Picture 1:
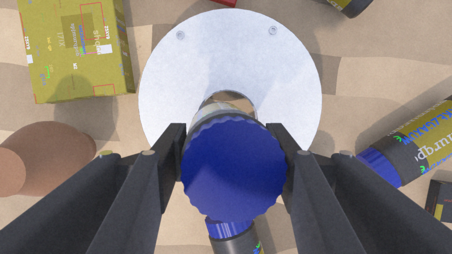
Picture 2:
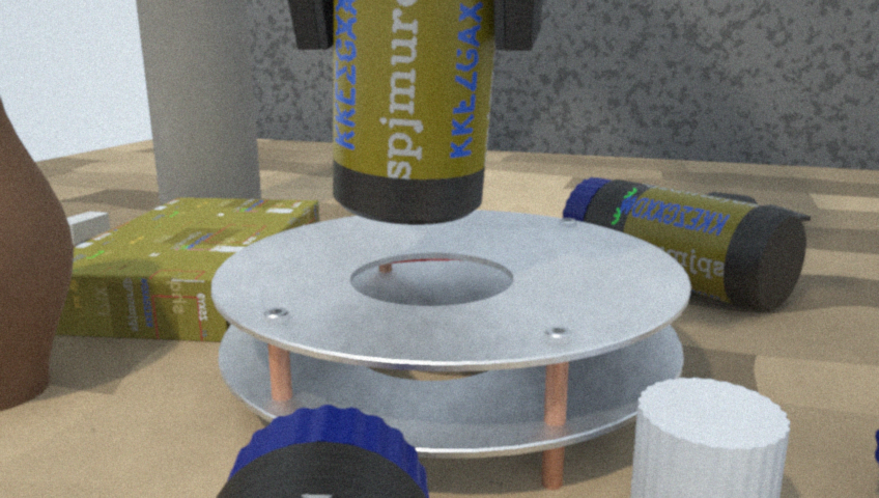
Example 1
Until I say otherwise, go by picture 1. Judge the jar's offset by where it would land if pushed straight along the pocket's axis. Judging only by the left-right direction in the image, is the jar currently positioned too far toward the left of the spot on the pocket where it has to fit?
Yes

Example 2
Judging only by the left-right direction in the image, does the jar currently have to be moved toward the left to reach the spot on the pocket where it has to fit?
No

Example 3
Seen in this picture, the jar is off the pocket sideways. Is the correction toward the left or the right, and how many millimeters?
Toward the right, 5.0 mm

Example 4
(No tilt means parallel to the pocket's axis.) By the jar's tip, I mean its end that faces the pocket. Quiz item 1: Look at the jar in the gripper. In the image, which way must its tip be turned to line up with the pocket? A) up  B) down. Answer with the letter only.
B

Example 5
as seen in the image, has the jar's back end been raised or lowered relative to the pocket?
it's been lowered.

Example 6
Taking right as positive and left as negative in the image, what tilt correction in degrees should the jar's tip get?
5°

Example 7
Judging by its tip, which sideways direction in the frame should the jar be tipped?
Right

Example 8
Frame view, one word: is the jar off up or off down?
down

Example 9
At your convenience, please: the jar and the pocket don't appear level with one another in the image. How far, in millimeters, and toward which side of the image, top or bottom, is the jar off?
Toward the bottom, 5.6 mm
